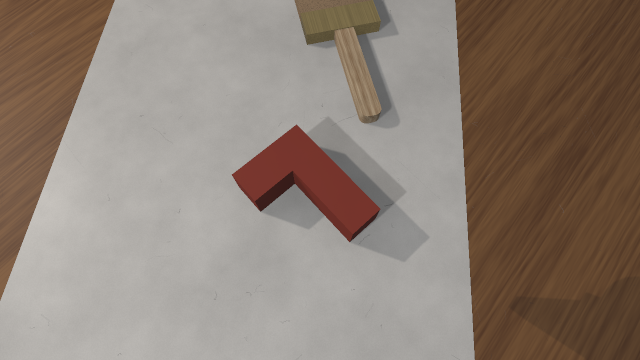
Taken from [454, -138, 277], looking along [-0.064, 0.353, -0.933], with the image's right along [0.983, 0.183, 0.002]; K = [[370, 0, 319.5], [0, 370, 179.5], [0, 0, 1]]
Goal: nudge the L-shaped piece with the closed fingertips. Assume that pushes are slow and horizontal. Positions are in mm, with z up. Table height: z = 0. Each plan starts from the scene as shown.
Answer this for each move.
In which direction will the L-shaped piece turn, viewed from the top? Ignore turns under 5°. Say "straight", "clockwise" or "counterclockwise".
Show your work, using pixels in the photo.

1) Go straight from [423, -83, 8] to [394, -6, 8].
Center of mass: [306, 181]
Path: [291, 235] to [276, 137]
Looking along the push, its line passes 18 mm left of the center of mass.
Pushing on the left turns it clockwise.
Answer: clockwise

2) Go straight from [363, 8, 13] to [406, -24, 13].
Center of mass: [306, 181]
Path: [243, 113] to [285, 157]
Looking along the push, its line passes 1 mm left of the center of mass.
That leaves almost no lever to turn it.
Answer: straight
